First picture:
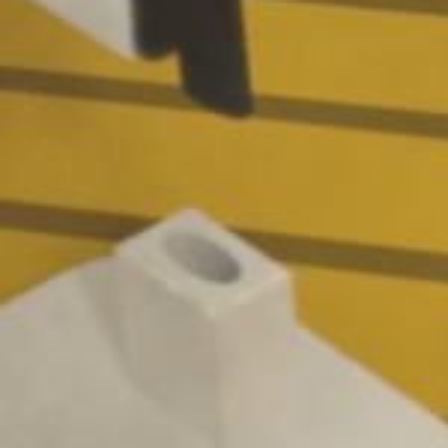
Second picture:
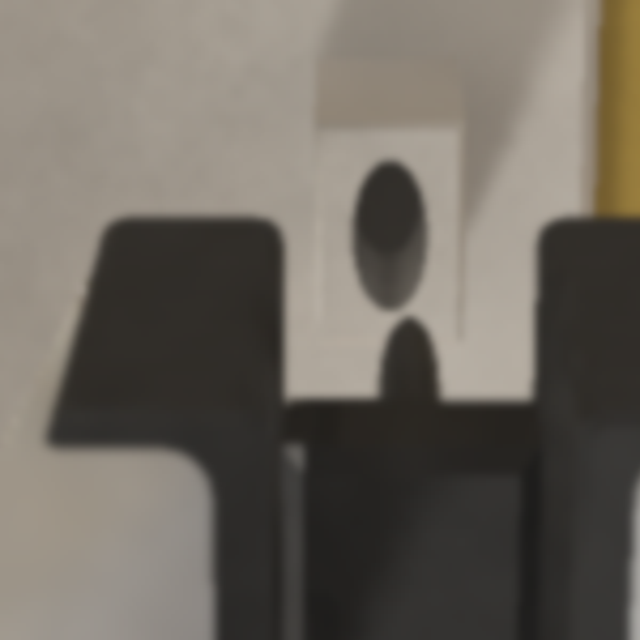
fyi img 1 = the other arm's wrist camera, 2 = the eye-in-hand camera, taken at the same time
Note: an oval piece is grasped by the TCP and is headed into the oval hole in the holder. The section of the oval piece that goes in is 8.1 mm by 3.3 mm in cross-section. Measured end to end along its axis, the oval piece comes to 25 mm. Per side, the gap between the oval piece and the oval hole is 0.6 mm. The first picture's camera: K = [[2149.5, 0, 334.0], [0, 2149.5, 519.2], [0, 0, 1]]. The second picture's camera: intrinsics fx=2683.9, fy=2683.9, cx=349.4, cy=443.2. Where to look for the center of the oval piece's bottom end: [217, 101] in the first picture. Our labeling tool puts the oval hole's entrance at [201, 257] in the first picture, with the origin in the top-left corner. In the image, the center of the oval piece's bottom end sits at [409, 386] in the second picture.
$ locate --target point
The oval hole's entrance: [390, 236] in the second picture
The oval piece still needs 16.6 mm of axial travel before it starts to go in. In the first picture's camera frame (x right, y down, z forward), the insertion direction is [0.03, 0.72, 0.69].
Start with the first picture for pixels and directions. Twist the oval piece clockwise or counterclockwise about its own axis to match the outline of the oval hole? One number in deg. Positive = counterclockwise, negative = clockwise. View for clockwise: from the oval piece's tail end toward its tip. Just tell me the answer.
0.5

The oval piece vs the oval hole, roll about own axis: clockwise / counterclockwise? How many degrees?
clockwise, 0.5°

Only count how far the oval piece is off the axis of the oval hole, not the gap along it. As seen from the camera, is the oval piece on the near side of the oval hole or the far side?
near

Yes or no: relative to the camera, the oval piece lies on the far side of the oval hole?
No

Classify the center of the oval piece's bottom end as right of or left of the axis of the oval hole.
right

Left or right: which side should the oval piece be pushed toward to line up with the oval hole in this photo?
left

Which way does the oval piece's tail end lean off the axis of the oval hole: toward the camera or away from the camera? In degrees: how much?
away, 0.7°

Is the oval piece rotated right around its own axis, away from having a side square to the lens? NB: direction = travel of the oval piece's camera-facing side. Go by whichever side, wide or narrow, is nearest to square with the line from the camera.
yes

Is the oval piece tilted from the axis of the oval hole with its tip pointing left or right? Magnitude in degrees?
right, 1.7°
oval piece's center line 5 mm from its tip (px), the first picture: [211, 46]
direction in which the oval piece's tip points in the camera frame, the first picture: [0.06, 0.73, 0.69]
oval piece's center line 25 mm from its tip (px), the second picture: [411, 573]
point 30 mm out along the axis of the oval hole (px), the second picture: [398, 426]
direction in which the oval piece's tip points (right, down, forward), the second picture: [0.02, -0.35, 0.94]
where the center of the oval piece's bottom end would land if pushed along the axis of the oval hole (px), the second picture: [403, 286]
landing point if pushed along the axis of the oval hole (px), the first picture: [231, 268]
